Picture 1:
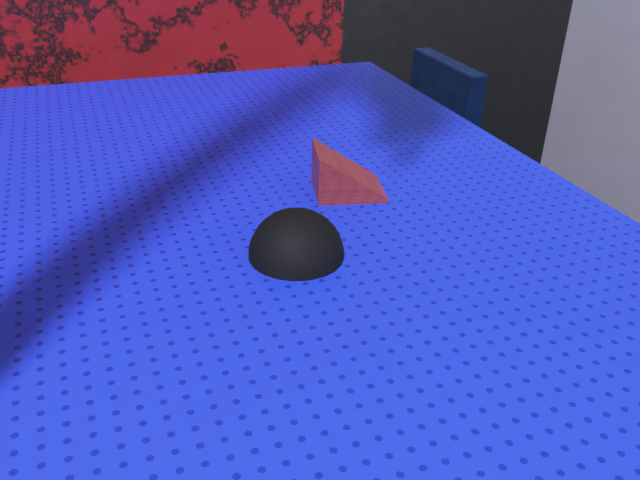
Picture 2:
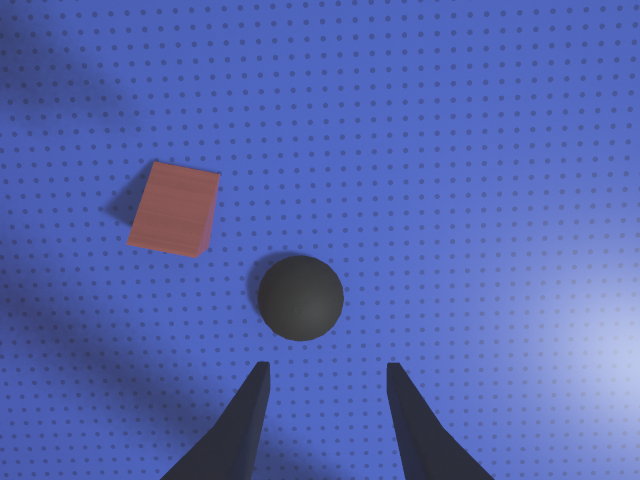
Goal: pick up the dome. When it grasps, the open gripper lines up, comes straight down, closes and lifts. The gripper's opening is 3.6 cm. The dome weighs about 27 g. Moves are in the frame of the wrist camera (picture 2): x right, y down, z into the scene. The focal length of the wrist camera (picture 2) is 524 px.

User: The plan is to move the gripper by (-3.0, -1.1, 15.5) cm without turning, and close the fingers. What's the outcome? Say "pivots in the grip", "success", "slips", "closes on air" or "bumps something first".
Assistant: bumps something first
